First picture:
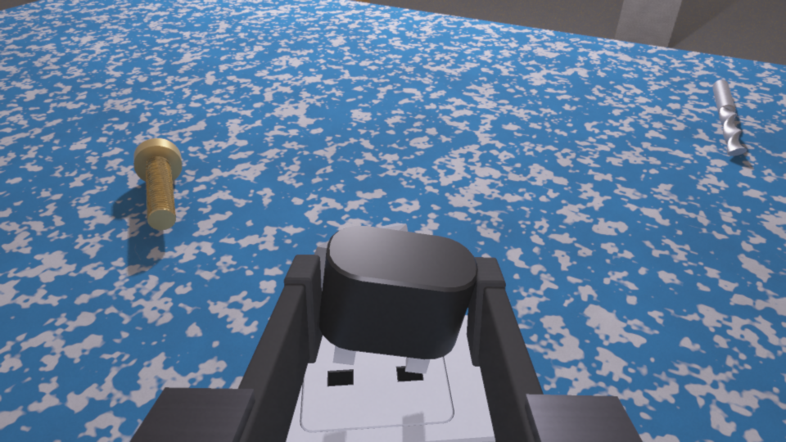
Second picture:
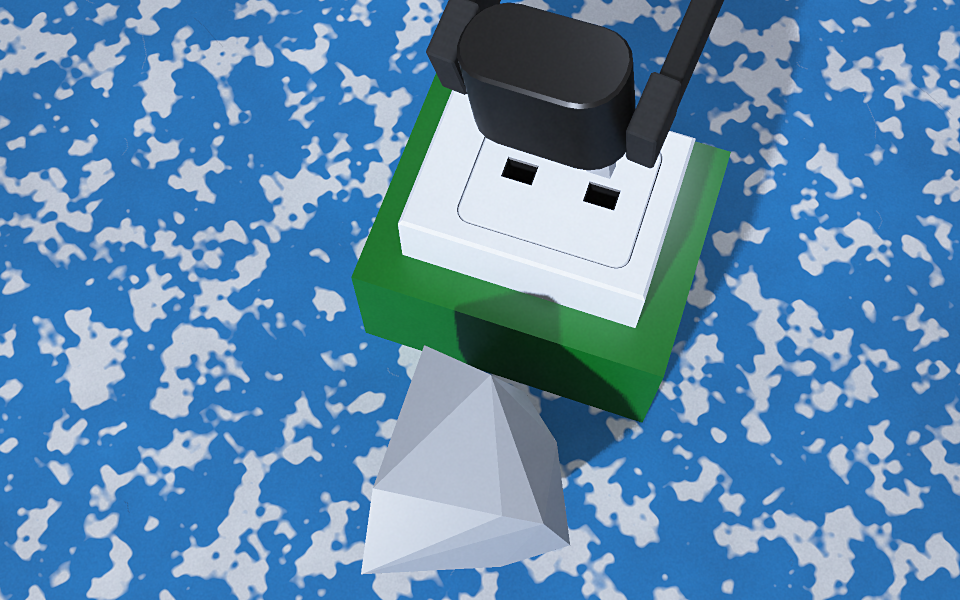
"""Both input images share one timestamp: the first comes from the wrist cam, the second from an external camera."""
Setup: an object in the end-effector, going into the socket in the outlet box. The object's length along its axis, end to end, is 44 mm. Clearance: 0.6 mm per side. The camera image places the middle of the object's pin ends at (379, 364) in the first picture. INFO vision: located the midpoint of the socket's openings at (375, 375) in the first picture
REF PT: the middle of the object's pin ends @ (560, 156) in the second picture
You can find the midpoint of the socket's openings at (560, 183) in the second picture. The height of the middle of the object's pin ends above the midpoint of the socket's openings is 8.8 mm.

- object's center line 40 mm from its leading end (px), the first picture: (401, 265)
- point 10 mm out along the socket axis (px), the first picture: (374, 355)
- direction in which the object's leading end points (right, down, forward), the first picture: [-0.15, 0.80, 0.58]
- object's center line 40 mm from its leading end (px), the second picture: (544, 62)
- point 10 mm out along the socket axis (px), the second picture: (563, 164)
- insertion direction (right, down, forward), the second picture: [0.00, 0.37, 0.93]
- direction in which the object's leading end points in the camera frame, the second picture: [0.15, 0.41, 0.90]
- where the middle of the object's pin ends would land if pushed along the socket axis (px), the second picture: (558, 173)
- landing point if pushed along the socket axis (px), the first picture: (380, 382)
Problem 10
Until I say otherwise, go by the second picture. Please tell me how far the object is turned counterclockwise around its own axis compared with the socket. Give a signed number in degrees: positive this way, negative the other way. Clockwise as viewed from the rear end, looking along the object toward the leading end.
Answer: -5.7
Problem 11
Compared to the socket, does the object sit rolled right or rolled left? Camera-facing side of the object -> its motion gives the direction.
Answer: left
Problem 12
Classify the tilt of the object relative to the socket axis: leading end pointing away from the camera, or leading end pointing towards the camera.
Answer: towards
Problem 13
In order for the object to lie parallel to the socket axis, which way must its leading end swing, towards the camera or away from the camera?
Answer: away
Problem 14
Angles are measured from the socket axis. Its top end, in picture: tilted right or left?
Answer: left
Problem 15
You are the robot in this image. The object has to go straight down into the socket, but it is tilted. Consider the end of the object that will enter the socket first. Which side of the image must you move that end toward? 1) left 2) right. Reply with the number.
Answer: 1
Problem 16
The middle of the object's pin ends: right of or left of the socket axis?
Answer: left
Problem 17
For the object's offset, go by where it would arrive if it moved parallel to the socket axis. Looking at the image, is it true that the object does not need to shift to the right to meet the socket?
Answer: No
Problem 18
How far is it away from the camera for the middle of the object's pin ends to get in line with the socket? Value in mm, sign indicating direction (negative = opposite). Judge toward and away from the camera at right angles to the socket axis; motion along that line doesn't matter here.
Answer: -2.8
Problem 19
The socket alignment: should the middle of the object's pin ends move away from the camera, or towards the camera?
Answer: towards
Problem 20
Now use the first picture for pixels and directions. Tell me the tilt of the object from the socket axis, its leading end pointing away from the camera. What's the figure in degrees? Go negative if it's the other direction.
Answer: -0.3
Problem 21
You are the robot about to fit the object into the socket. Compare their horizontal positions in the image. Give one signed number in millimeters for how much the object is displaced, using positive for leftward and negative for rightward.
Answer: -1.5 mm
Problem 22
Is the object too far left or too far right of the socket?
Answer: right
